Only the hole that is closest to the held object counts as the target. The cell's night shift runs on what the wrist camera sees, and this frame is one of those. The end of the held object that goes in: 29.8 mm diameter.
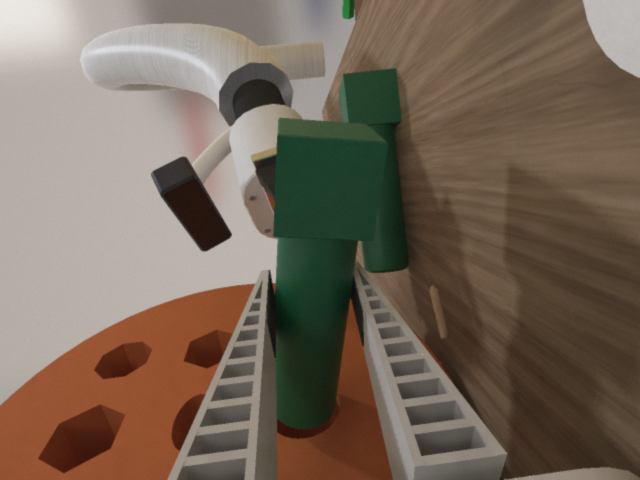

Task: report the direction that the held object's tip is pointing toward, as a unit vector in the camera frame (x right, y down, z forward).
[-0.08, 0.90, 0.42]
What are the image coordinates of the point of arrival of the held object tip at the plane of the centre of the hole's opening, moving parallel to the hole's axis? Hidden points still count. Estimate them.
(303, 408)
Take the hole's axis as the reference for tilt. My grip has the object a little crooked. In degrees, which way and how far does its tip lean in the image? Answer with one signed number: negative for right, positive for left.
10.1°
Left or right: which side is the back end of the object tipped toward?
Right
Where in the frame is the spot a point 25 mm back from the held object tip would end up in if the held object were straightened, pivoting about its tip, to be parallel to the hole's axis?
(296, 362)
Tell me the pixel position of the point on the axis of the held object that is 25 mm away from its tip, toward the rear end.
(306, 362)
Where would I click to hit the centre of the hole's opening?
(303, 406)
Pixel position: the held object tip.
(302, 404)
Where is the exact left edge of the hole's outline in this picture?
(266, 413)
